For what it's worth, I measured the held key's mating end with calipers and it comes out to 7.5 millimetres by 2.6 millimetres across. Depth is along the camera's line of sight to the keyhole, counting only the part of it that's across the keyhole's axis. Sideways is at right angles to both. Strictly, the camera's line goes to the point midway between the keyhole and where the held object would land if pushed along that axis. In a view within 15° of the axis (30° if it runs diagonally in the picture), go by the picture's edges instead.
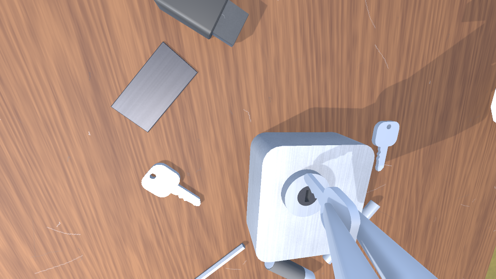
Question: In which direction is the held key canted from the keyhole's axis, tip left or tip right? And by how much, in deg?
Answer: Right, 5.3°
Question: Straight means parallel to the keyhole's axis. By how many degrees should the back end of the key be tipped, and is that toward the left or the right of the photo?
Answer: 5.3°, toward the right.
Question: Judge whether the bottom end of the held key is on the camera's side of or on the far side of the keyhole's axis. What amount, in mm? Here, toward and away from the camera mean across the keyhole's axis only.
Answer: Camera's side, 13.0 mm
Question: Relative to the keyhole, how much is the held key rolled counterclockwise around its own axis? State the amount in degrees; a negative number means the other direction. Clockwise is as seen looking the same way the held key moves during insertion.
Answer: 2.3
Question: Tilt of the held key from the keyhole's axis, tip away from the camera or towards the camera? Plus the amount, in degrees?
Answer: 0.0°
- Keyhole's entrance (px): [307, 195]
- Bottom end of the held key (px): [306, 176]
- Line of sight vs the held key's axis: 38.3°
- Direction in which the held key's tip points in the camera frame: [-0.13, -0.34, 0.93]
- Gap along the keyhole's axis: 2.3 mm
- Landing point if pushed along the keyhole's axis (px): [304, 174]
